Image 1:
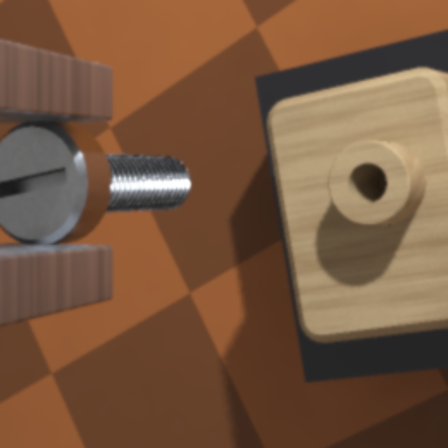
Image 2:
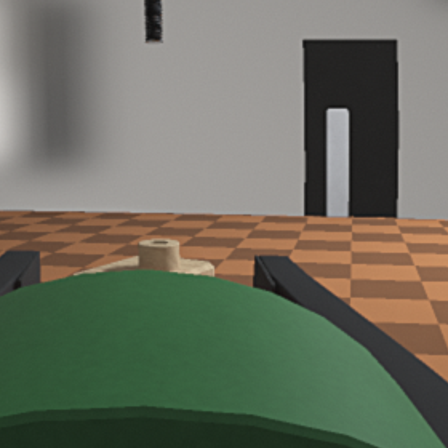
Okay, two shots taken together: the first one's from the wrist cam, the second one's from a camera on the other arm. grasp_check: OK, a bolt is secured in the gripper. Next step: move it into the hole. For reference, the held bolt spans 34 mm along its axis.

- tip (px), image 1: (168, 183)
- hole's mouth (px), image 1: (367, 183)
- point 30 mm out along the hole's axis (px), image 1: (311, 183)
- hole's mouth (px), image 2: (158, 242)
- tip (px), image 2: (154, 42)
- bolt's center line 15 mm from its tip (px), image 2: (153, 7)
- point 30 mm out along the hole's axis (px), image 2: (157, 171)
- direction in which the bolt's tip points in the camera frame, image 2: [0.02, 0.99, 0.16]
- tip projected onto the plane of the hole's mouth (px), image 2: (158, 242)
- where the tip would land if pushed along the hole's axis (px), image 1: (367, 183)
